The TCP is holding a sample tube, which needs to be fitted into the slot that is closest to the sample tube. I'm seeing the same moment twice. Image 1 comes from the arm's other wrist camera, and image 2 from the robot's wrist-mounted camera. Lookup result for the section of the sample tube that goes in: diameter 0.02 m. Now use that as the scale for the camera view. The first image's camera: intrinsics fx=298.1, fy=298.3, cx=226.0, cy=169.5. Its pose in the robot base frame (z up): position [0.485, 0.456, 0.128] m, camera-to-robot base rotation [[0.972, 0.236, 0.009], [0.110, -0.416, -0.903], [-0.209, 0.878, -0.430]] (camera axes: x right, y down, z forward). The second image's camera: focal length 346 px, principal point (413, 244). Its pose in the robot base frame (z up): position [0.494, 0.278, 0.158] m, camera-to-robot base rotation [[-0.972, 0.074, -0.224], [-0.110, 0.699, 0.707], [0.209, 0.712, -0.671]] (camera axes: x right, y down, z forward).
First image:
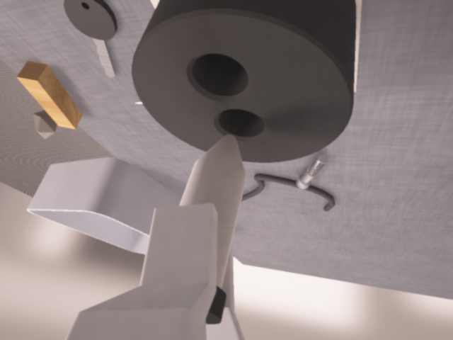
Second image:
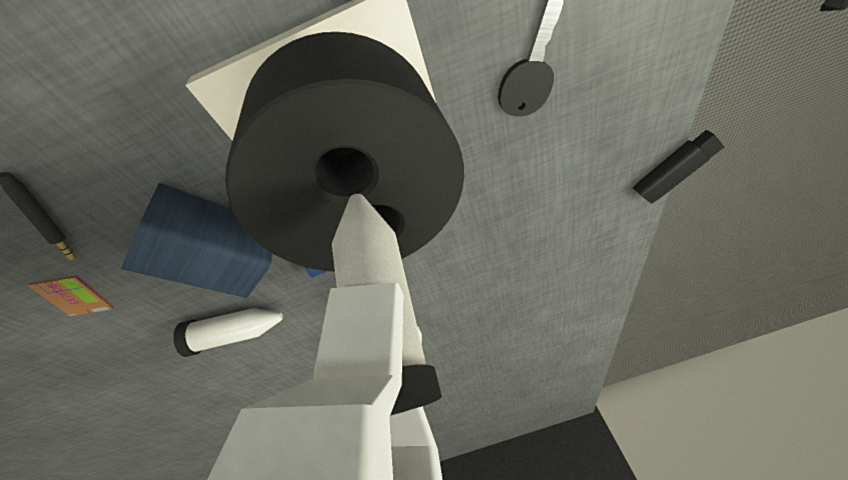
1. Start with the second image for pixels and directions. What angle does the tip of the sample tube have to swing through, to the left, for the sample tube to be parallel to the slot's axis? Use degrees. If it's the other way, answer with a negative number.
-1
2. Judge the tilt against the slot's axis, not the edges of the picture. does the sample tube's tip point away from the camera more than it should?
no
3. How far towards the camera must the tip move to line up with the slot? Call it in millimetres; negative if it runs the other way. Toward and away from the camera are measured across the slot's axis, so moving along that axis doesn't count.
3
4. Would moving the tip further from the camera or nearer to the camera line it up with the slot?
nearer
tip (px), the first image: (230, 138)
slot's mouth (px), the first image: (240, 126)
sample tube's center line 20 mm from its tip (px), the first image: (218, 177)
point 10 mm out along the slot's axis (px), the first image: (235, 146)
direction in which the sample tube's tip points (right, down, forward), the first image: [0.22, -0.77, 0.59]
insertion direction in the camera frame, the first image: [0.21, -0.88, 0.43]
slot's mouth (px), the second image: (345, 176)
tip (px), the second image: (356, 198)
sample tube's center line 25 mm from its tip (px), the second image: (367, 261)
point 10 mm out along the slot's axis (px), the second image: (347, 193)
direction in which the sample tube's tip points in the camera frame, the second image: [-0.22, -0.83, 0.52]
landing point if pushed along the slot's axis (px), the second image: (354, 183)
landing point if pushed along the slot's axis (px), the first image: (234, 121)
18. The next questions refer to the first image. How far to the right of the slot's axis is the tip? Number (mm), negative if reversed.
-3
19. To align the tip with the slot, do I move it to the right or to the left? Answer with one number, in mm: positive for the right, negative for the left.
3
